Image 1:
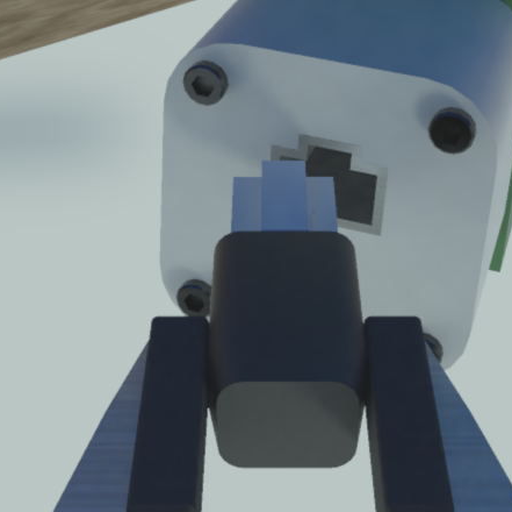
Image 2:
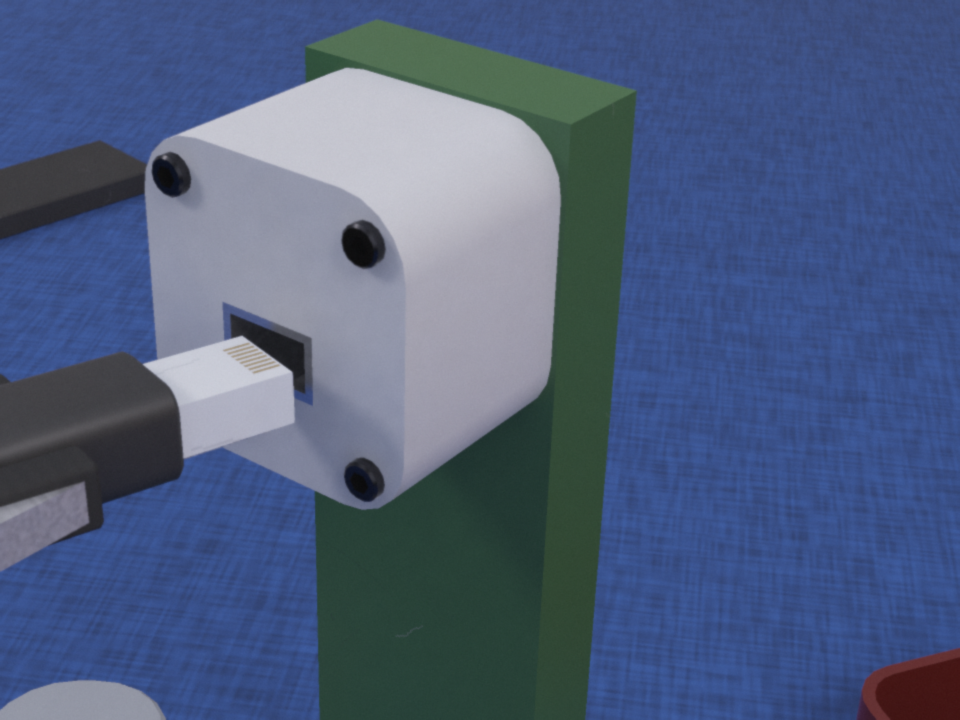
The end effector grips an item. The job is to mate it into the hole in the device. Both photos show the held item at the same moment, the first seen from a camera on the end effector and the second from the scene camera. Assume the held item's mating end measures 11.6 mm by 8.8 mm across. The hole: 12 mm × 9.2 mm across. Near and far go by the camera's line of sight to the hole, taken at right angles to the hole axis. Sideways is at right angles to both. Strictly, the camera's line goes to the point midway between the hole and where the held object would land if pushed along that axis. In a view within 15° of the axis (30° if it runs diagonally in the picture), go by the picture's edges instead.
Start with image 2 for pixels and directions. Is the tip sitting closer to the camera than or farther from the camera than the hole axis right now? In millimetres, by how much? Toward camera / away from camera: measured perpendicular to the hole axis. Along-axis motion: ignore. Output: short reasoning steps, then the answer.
Image 2: tip at x=269, y=378, hole at x=267, y=353
Image 1: tip at x=283, y=199, hole at x=326, y=190
Let g be the gap along the axis, d the offset away from image 2's camera, and s the offset downward in image 2
s ≈ 2.7 mm
In image 2 it looks 1.2 mm out along the axis: 0.78 g + 0.63 d - 0.01 s = 1.2
In image 1 it looks 3.4 mm out along the axis: 0.54 g - 0.73 d - 0.42 s = 3.4
Solving: g = 4.1 mm, d = -3.2 mm
Final answer: Closer, 3.2 mm

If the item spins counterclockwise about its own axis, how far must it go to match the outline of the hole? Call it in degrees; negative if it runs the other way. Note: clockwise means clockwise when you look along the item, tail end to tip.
-3

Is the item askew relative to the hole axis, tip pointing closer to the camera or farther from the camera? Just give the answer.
Closer

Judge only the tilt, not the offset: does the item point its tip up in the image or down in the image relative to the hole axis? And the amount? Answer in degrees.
Down, 12°

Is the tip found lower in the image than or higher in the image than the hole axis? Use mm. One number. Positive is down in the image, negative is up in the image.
2.7

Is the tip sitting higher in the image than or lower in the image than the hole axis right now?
Lower
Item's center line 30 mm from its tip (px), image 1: x=286, y=365
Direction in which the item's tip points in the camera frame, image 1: [0.00, -0.45, 0.89]
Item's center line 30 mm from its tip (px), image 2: x=27, y=451
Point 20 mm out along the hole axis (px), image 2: x=146, y=421
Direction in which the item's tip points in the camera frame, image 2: [0.81, -0.26, 0.53]
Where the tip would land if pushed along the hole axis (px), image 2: x=293, y=364
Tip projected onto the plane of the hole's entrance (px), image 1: x=293, y=183
